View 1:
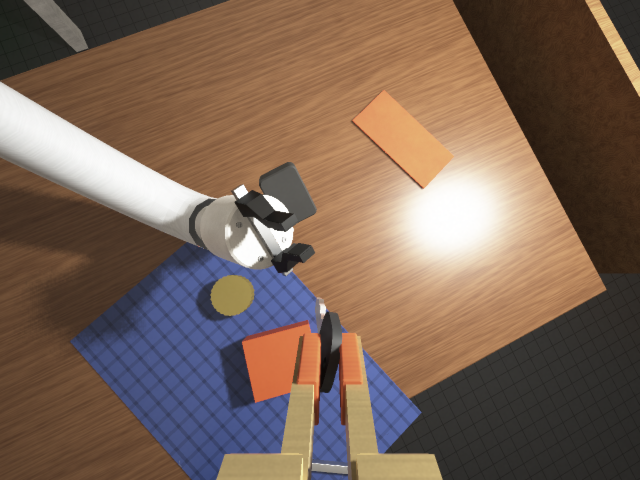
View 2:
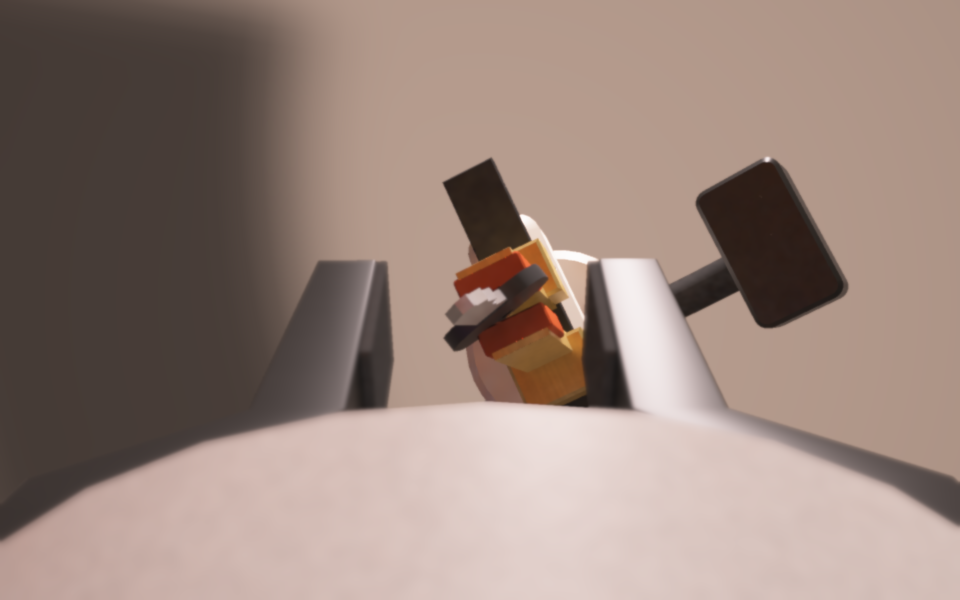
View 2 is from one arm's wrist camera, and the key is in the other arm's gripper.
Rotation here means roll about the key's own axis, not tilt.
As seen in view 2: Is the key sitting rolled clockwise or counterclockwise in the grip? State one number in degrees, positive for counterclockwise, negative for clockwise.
14
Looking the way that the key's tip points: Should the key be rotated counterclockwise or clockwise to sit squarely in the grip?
Counterclockwise
